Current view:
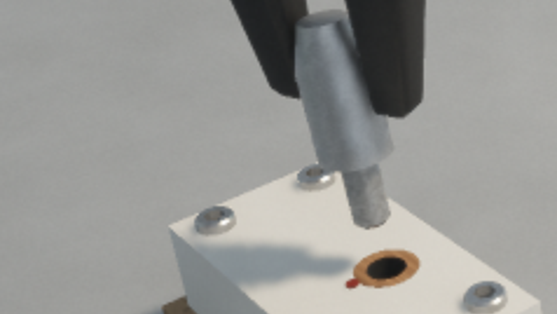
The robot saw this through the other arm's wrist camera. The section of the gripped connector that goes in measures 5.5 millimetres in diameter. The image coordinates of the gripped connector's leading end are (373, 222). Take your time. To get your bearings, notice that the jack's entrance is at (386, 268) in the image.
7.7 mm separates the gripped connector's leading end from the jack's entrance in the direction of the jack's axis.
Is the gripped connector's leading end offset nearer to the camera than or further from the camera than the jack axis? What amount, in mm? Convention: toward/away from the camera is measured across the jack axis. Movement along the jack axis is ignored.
0.9 mm further
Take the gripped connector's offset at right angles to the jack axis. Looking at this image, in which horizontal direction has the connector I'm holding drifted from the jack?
To the left.
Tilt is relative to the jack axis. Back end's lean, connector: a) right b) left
b
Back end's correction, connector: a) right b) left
a
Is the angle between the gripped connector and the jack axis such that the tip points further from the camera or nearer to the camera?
Nearer
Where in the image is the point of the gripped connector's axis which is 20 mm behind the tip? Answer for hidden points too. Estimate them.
(342, 98)
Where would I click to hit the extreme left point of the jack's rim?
(366, 272)
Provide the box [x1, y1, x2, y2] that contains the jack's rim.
[366, 256, 406, 279]
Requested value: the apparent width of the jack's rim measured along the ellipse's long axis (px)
41
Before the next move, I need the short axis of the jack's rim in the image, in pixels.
22
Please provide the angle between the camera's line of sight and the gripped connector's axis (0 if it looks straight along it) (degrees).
65
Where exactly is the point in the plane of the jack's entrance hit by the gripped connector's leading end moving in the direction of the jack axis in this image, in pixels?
(381, 265)
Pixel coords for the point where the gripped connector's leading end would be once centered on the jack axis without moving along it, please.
(379, 224)
